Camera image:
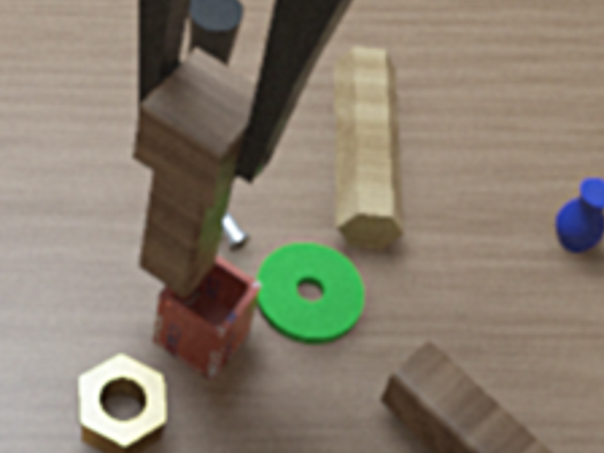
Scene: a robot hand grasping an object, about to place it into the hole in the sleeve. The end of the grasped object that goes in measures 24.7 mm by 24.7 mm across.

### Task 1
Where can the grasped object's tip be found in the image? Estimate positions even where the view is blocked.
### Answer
(177,261)
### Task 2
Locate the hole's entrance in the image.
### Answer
(209,289)
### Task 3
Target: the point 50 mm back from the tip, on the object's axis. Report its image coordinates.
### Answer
(190,191)
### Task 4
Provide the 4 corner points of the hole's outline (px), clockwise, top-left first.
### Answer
(201,251), (253,285), (218,329), (166,294)
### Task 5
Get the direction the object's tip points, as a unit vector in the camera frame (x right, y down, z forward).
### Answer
[-0.08, 0.67, 0.74]
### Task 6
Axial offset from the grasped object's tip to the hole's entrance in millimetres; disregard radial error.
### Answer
3 mm
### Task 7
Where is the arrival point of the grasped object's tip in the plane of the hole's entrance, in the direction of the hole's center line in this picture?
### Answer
(176,265)
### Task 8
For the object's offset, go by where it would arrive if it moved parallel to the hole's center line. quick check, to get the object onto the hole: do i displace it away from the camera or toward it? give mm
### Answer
toward the camera, 8 mm
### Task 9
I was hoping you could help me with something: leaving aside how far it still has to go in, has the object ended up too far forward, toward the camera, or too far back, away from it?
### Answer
back
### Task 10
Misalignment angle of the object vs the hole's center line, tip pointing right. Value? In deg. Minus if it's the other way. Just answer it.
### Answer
-1
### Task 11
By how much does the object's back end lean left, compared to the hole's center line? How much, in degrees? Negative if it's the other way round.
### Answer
-1
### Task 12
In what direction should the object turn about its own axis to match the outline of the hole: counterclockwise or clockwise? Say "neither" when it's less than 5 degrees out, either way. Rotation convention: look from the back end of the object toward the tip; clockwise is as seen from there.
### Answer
neither
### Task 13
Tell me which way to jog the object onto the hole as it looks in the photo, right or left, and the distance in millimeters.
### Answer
Right, 15 millimeters
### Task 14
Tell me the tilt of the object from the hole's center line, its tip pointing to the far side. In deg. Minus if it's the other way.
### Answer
0
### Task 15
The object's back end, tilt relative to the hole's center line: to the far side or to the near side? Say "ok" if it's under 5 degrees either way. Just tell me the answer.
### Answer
ok
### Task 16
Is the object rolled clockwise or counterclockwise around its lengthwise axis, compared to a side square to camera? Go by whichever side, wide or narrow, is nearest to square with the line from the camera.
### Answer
clockwise
